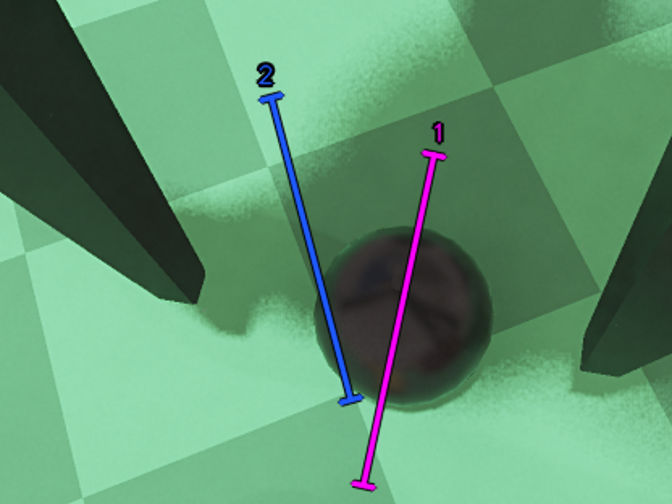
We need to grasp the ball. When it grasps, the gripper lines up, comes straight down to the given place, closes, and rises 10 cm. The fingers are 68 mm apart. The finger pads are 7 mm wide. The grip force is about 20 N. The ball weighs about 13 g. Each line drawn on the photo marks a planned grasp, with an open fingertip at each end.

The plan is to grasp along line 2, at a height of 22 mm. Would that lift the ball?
No.
